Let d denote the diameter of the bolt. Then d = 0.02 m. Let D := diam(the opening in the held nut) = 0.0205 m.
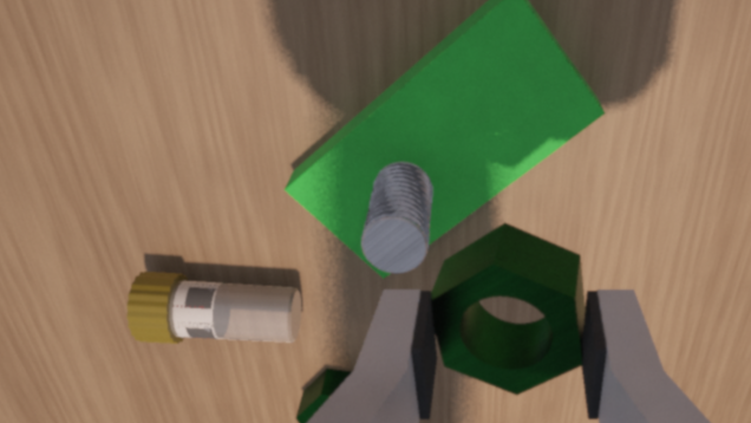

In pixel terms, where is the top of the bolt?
(394, 246)
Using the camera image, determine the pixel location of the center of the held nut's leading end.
(516, 289)
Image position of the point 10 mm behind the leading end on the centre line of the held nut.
(510, 315)
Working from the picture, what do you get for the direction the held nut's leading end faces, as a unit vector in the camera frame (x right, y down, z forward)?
[0.14, -0.61, 0.78]
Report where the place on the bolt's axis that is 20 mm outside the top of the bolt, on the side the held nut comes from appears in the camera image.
(388, 285)
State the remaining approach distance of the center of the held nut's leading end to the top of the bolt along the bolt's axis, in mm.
38.5 mm
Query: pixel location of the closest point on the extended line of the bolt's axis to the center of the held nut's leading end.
(382, 328)
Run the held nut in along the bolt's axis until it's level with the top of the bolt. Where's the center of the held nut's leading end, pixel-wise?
(507, 212)
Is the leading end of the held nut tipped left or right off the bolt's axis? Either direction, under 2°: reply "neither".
Right
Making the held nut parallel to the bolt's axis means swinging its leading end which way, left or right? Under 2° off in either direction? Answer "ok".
Left
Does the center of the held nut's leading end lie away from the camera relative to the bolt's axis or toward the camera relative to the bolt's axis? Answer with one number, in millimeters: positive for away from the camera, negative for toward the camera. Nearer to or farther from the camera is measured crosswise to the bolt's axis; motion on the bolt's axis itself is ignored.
-12.6
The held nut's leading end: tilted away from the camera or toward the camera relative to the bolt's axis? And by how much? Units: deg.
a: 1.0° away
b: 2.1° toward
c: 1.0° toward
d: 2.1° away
b
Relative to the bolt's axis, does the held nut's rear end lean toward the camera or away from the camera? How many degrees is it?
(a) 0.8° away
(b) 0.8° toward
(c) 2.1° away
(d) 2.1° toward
c
